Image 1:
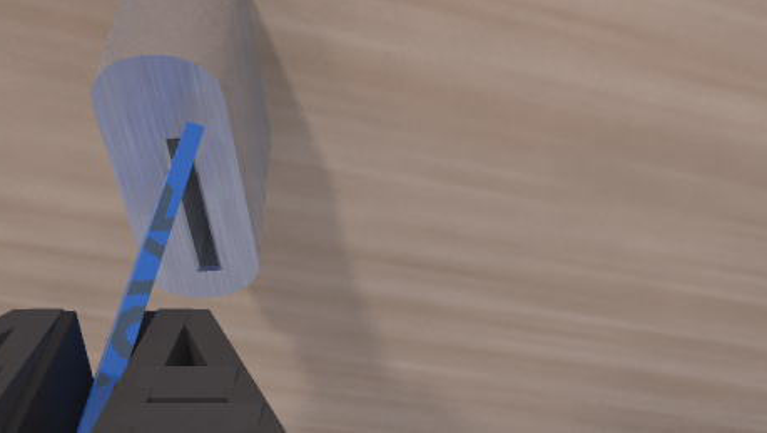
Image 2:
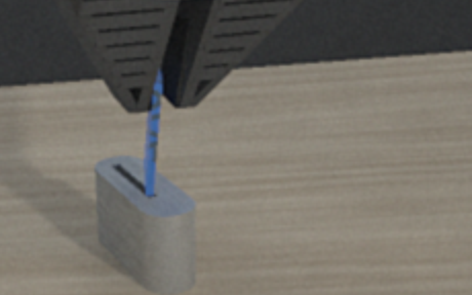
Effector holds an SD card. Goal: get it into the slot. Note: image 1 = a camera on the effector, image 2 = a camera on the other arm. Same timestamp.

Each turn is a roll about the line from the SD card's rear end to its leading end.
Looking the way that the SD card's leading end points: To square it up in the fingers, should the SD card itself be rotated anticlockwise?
Yes
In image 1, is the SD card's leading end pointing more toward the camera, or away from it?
Away
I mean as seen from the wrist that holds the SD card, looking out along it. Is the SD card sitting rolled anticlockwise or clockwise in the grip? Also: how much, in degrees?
24 deg clockwise
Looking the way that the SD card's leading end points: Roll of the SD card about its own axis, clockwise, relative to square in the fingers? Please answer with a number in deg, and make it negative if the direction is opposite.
24
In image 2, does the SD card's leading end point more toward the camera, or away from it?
Away
